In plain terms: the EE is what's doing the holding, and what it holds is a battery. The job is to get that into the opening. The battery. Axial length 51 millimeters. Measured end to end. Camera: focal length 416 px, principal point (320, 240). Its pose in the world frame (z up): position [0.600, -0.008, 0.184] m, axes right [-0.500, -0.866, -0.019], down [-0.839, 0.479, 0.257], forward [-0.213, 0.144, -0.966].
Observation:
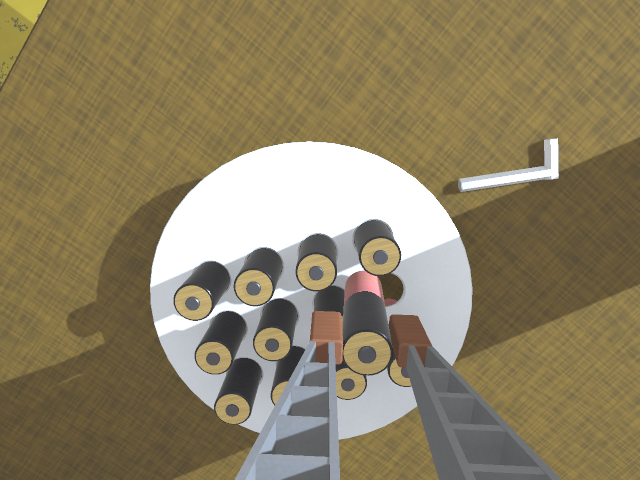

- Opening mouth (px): (385, 290)
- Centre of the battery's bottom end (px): (363, 287)
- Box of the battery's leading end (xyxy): [345, 270, 381, 304]
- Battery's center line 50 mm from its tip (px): (366, 353)
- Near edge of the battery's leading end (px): (358, 270)
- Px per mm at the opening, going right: 2.5
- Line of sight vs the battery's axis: 21°
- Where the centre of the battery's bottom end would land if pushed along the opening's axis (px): (362, 282)
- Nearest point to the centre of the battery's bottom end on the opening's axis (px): (387, 295)

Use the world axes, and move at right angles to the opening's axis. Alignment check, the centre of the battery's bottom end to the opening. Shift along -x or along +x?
-x

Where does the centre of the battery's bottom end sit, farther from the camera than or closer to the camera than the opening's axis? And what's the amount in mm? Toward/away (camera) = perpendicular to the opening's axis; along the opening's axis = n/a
Closer, 6.0 mm

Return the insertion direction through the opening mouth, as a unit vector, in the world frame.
[0.00, 0.00, -1.00]

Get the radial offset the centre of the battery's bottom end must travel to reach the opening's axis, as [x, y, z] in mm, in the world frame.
[-7.7, -6.6, 0.0]

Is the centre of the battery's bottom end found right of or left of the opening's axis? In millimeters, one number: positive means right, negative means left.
-8.1

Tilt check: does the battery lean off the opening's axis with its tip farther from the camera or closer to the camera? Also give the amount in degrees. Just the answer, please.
Farther, 1°
